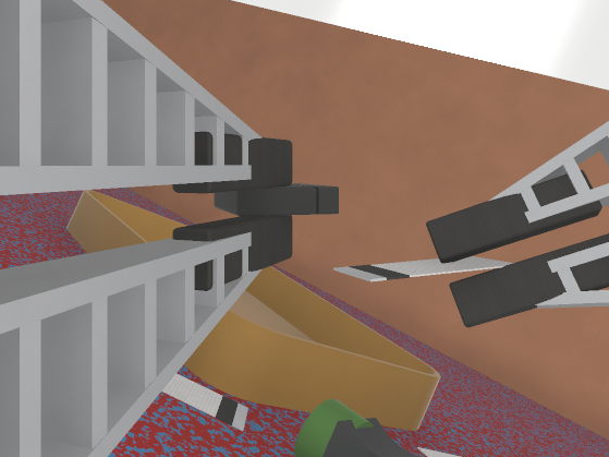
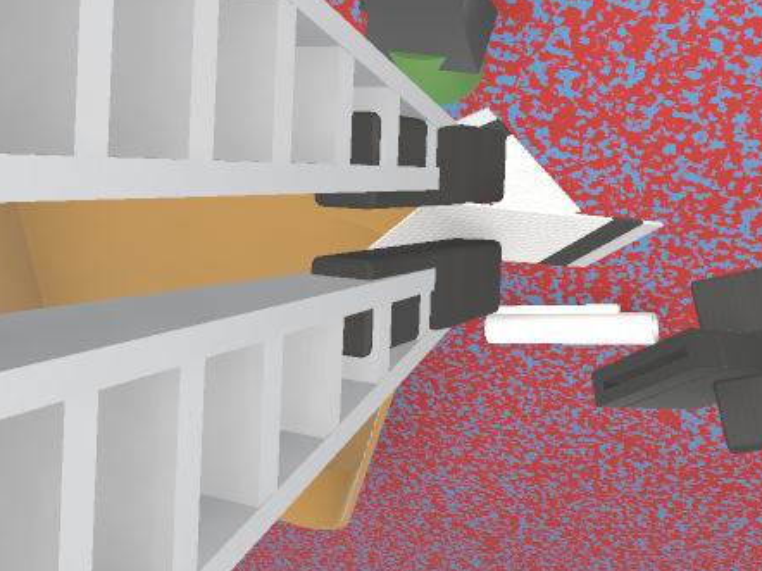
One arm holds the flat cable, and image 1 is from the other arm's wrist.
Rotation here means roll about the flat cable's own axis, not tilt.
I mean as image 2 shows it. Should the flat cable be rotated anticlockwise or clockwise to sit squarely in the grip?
Clockwise
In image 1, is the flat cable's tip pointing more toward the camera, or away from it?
Toward
